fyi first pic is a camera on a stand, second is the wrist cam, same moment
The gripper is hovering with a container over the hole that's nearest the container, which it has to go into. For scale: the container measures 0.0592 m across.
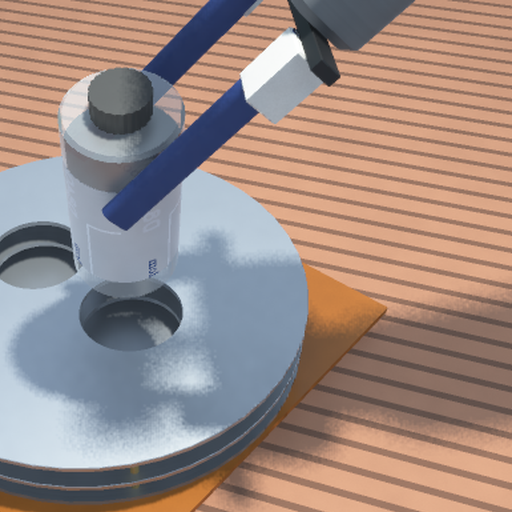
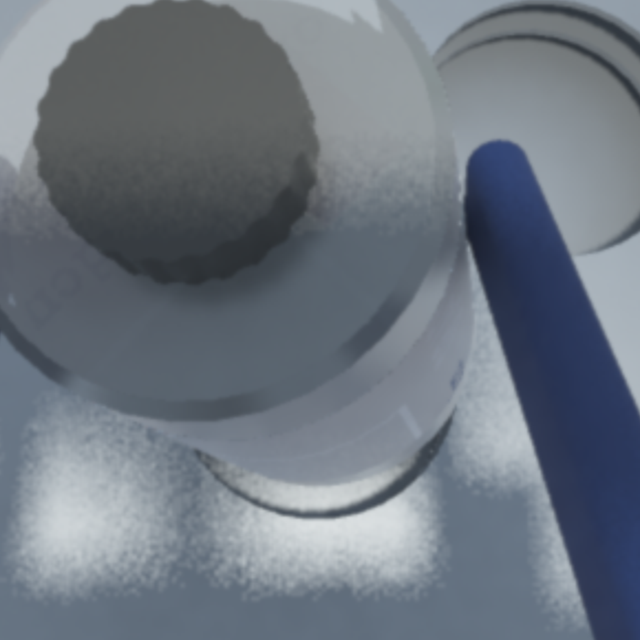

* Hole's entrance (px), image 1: [130, 311]
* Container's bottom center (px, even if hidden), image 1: [126, 256]
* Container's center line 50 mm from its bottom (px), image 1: [124, 198]
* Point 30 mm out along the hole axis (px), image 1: [129, 276]
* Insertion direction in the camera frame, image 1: [0.07, 0.61, 0.79]
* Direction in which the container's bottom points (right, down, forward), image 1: [0.06, 0.46, 0.89]
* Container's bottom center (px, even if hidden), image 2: [317, 328]
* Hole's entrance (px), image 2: [314, 373]
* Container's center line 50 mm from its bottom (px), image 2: [275, 272]
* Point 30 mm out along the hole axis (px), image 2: [321, 351]
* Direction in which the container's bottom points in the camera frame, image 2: [0.21, 0.26, 0.94]
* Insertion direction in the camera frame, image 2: [0.04, 0.27, 0.96]
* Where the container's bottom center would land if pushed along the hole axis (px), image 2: [307, 367]
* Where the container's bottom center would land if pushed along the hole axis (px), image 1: [128, 313]

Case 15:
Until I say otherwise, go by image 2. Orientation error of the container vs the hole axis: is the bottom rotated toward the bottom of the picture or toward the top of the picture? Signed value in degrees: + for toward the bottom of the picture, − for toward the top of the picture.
0

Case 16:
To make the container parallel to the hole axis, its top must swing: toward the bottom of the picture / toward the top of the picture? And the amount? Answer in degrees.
0 degrees

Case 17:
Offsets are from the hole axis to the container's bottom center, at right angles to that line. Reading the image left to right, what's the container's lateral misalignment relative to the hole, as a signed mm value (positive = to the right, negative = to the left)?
-1.5 mm

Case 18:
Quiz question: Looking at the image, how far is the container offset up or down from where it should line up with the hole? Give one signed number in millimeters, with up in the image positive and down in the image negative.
+1.5 mm

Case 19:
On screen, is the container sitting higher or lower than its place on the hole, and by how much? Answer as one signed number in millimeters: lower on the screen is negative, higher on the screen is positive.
+1.5 mm
